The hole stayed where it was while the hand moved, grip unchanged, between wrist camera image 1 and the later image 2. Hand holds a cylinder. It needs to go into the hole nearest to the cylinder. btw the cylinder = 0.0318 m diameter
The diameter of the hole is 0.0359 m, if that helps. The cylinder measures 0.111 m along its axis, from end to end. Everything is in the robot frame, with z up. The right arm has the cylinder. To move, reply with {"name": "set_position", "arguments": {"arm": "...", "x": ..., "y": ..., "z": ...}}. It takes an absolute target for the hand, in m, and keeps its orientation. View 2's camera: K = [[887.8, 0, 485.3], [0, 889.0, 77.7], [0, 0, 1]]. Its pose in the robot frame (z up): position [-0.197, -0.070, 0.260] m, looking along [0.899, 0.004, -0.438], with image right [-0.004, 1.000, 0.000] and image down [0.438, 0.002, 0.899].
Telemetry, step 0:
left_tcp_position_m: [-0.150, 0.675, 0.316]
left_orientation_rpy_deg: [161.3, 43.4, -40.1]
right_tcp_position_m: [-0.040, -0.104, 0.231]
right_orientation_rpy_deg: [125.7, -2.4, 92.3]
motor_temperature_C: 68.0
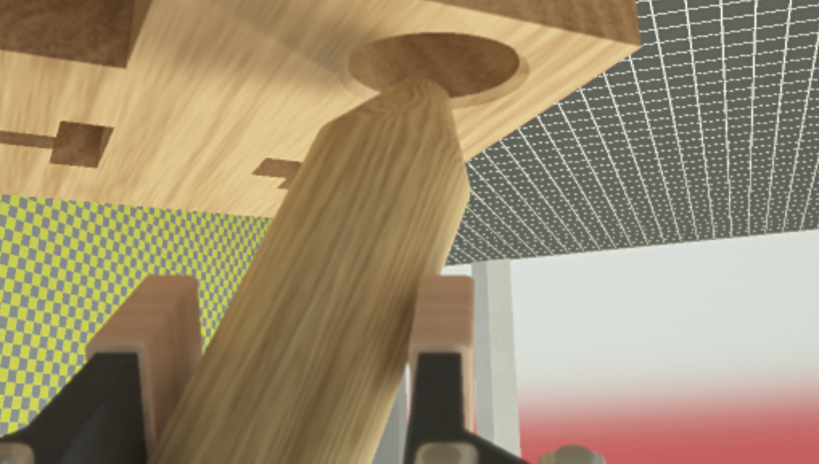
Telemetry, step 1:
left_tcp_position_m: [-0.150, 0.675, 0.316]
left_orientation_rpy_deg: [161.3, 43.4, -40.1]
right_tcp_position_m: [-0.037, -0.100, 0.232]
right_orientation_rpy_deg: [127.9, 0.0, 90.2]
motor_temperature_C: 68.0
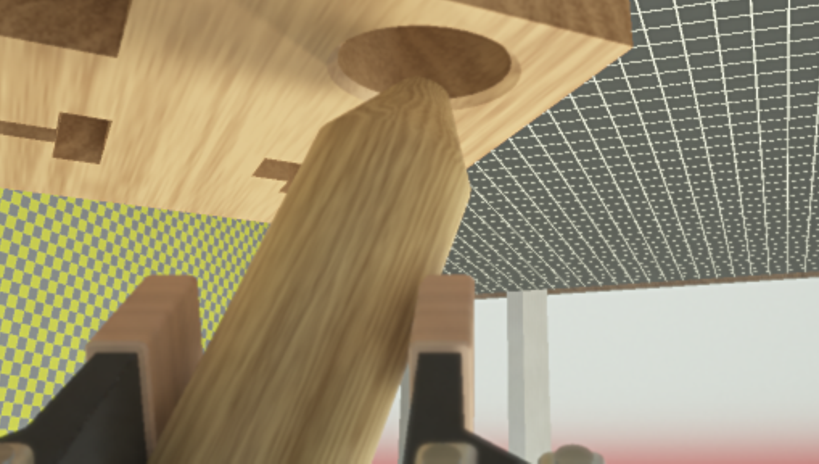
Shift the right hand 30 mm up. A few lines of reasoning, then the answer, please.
Now at [-0.037, -0.100, 0.232]
Move by [0.000, 0.000, 0.030]
x: -0.037 + 0.000 = -0.037
y: -0.100 + 0.000 = -0.100
z: 0.232 + 0.030 = 0.262
=> {"name": "set_position", "arguments": {"arm": "right", "x": -0.037, "y": -0.100, "z": 0.262}}
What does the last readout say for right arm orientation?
[127.9, 0.0, 90.2]
